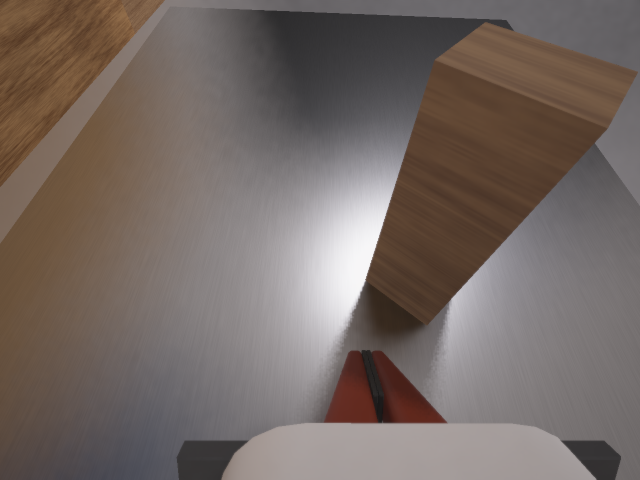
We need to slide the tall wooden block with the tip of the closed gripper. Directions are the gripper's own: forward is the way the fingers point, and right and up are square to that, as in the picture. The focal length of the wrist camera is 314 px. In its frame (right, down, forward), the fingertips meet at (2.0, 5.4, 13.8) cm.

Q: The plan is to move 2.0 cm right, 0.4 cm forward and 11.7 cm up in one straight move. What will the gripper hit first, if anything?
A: The tall wooden block

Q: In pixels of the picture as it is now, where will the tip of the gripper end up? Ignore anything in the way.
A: (432, 76)
